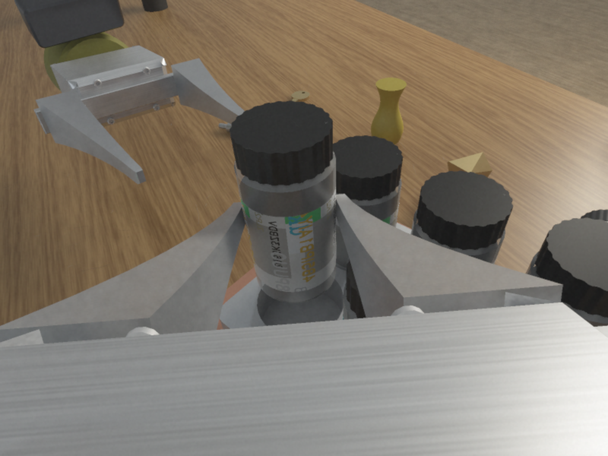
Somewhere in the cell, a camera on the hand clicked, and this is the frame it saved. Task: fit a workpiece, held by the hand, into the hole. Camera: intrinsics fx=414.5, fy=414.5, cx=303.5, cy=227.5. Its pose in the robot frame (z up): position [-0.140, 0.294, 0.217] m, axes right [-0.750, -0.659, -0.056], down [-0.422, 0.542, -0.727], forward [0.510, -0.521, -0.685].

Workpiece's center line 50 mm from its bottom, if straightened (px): [287, 184]

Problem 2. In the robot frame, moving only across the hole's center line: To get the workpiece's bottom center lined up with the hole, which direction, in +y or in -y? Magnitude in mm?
+y, 1 mm

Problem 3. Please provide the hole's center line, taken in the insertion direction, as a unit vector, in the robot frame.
[0.00, 0.00, -1.00]
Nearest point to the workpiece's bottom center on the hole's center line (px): [298, 277]

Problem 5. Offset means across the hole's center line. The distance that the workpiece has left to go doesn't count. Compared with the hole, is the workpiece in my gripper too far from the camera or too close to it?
It's too far from the camera.
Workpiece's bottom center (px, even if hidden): [296, 273]

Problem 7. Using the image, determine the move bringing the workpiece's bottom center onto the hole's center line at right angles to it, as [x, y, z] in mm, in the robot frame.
[-2.0, 1.1, 0.0]

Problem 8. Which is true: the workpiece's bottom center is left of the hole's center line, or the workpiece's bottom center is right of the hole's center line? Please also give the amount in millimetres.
Left, 1 mm

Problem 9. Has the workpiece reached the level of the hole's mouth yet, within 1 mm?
No
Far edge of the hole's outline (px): [296, 267]
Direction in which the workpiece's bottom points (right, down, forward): [0.05, 0.73, 0.69]
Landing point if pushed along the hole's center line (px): [298, 295]
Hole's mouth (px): [300, 299]

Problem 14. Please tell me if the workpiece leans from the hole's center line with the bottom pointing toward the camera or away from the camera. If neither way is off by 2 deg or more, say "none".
none

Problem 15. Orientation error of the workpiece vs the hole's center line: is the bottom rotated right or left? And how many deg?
0 deg

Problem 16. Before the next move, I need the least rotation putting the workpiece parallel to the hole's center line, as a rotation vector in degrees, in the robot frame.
[0, 0, 0]

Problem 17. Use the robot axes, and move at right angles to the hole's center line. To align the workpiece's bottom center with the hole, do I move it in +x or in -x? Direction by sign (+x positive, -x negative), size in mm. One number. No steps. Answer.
-2
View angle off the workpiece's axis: 41 deg
